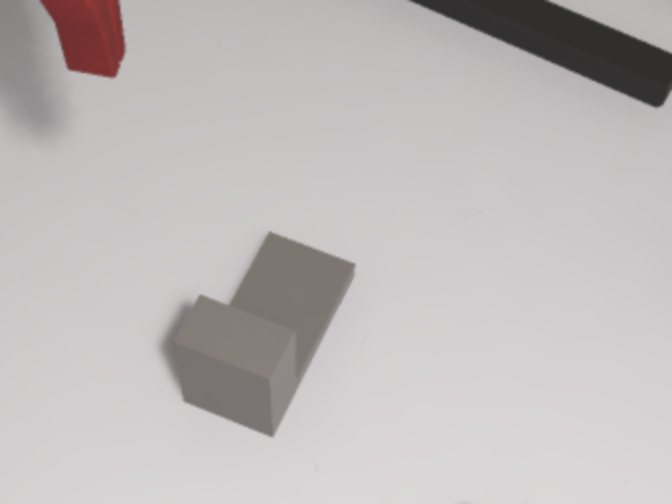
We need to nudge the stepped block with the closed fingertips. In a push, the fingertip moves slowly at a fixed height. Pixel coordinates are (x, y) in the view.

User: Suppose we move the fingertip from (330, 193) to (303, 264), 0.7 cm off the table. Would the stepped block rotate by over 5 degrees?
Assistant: No
